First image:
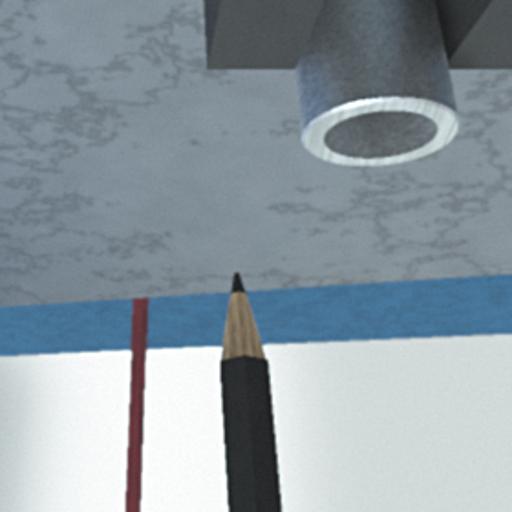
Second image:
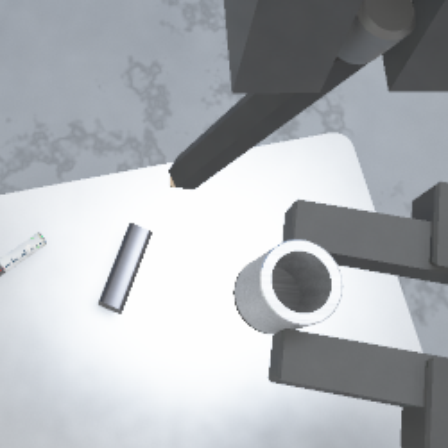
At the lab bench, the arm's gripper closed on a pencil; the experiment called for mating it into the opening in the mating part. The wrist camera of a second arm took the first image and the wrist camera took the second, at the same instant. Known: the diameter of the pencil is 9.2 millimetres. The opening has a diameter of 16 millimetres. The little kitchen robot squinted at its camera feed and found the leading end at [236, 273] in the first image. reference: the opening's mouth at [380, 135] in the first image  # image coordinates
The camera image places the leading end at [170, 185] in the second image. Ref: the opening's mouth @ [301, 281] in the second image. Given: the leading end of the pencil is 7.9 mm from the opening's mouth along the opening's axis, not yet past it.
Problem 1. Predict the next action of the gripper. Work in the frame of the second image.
Swing the pencil's rear end 5.7 degrees left, pivoting on its leading end. Shift the pencil 34.9 mm right and 23.4 mm down in the image. Then slide it straight in.
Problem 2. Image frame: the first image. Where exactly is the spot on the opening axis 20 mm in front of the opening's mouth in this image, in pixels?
[401, 272]
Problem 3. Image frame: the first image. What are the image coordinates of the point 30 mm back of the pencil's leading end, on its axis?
[250, 458]
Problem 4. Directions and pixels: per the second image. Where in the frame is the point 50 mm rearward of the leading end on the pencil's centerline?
[226, 140]
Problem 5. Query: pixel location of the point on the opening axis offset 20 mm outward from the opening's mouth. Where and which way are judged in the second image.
[323, 271]
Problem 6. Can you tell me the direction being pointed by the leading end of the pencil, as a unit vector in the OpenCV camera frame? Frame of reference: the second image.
[-0.16, 0.36, 0.92]
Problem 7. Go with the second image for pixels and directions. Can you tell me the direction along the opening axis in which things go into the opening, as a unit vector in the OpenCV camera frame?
[-0.06, 0.38, 0.92]
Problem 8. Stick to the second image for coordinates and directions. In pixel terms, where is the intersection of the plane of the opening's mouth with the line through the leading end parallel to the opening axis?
[166, 191]
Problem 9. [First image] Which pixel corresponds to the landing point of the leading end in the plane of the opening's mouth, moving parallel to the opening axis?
[233, 229]
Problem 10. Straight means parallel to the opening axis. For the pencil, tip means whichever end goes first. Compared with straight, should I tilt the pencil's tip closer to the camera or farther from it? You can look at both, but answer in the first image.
Closer to the camera.
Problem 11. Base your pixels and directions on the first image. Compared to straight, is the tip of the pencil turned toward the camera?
No
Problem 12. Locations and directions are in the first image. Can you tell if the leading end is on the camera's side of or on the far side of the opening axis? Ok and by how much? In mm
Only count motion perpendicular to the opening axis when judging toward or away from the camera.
Far side, 34.3 mm
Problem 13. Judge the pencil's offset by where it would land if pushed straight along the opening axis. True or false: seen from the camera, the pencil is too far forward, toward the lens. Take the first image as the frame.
False
